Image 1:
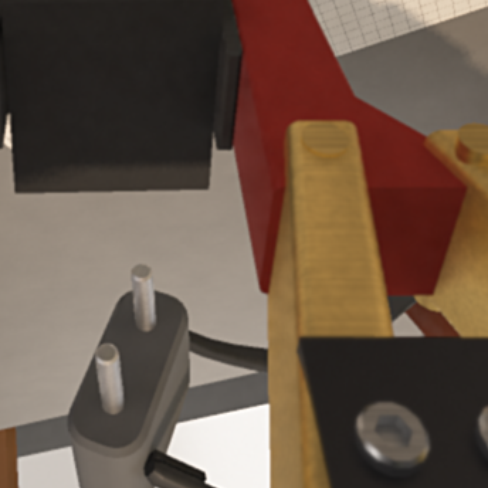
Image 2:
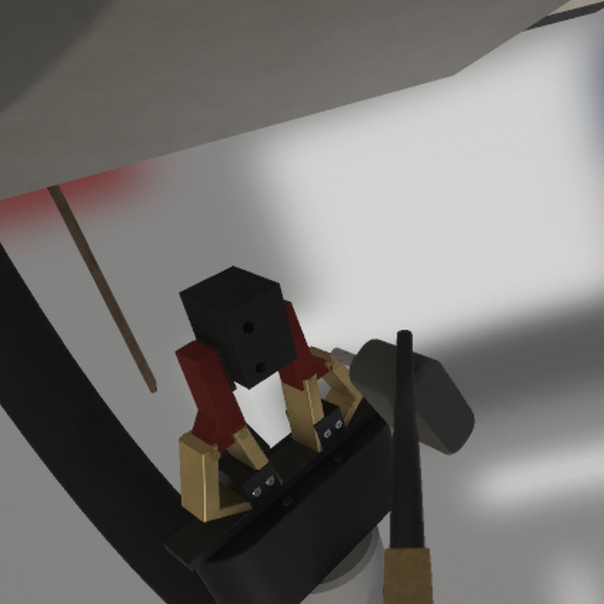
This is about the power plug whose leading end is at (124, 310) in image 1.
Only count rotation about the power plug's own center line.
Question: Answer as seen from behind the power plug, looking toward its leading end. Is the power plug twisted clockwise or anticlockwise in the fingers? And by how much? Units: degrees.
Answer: 29 deg anticlockwise
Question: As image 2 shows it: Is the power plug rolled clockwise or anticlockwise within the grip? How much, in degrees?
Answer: 29 deg anticlockwise
